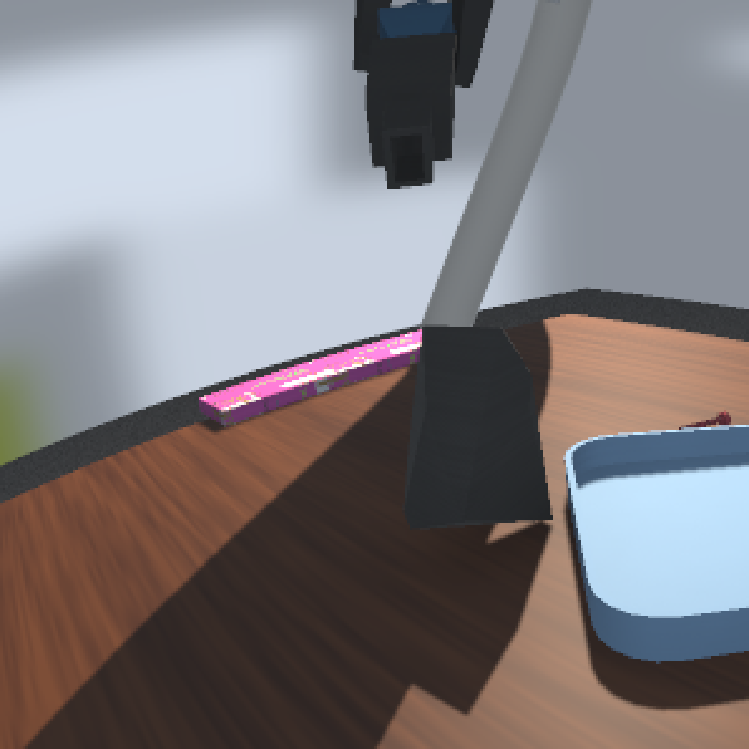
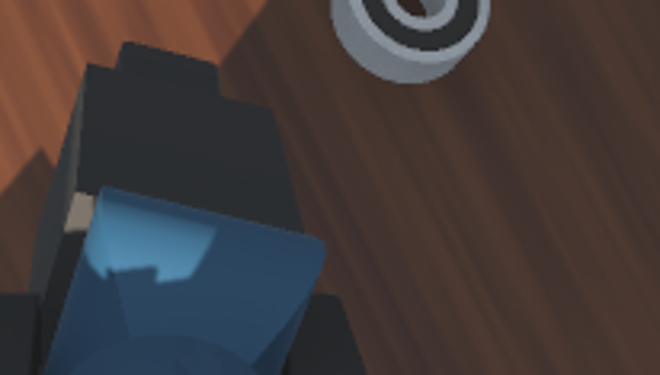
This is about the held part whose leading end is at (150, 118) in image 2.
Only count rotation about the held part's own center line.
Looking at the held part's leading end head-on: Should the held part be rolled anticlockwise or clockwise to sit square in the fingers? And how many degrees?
16 degrees clockwise

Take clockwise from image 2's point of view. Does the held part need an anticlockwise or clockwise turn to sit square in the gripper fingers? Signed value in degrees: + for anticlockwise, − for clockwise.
16

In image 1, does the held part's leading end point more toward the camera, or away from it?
toward

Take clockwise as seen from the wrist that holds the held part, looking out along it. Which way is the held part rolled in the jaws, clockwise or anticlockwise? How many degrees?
16 degrees clockwise
